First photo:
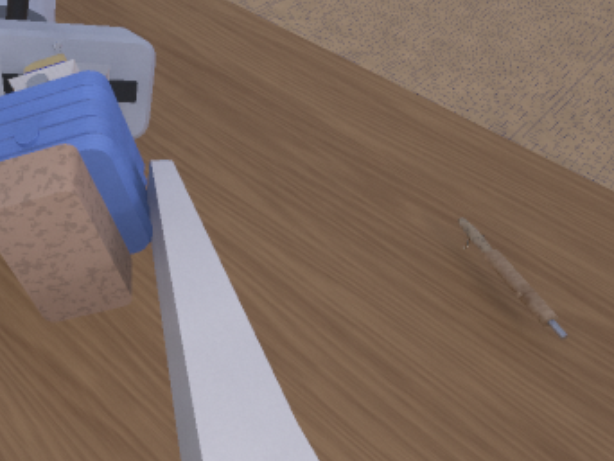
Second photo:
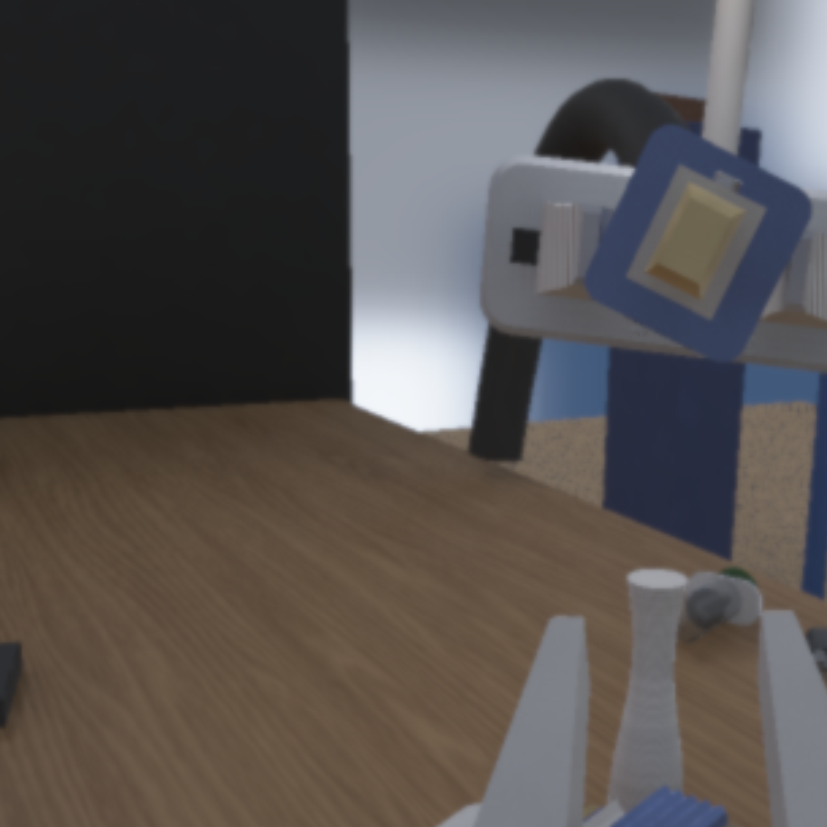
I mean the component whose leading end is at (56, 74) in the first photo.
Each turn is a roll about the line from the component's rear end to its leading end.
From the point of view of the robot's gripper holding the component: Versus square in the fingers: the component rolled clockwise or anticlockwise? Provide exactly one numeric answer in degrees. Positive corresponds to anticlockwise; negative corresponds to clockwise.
20
